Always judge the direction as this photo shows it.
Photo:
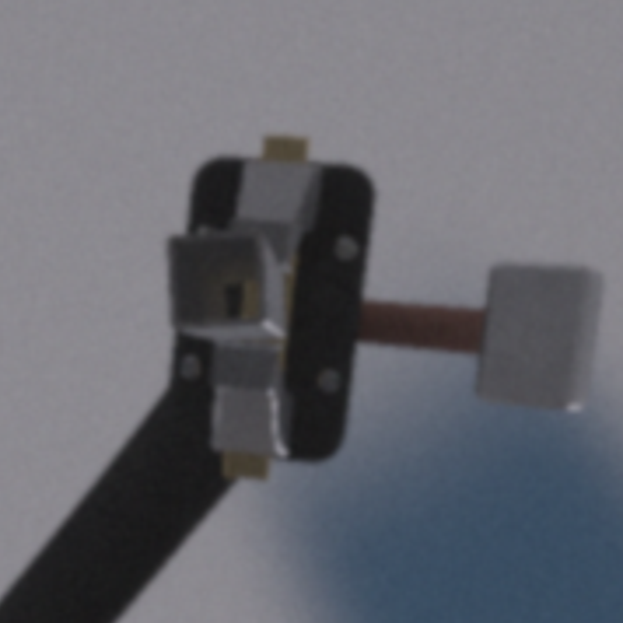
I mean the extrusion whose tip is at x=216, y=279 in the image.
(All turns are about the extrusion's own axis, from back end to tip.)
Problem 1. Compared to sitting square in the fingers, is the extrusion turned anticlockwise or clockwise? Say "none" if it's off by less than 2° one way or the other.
Anticlockwise
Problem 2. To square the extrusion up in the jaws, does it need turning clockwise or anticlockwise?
Clockwise
